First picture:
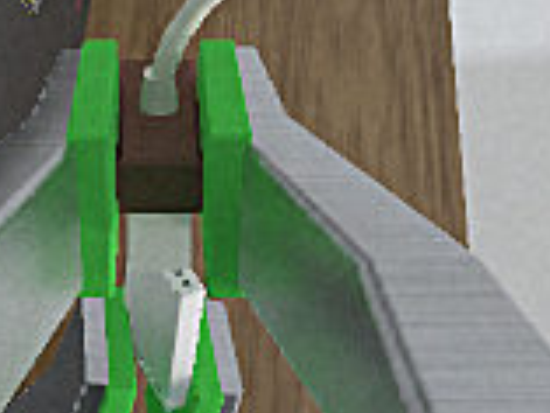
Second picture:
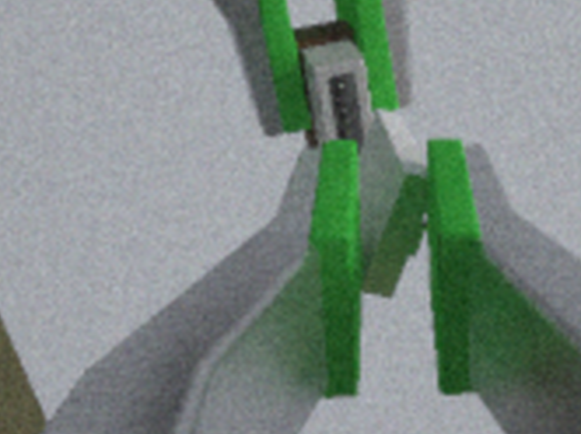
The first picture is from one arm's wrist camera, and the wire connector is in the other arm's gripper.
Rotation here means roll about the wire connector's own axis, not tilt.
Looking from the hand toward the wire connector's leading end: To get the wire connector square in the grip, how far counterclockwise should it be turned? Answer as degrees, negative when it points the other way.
21.3
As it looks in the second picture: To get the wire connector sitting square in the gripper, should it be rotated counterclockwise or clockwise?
counterclockwise
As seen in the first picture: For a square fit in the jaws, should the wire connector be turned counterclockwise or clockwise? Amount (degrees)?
21.3 degrees clockwise
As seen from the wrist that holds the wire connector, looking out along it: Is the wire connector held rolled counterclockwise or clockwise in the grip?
clockwise
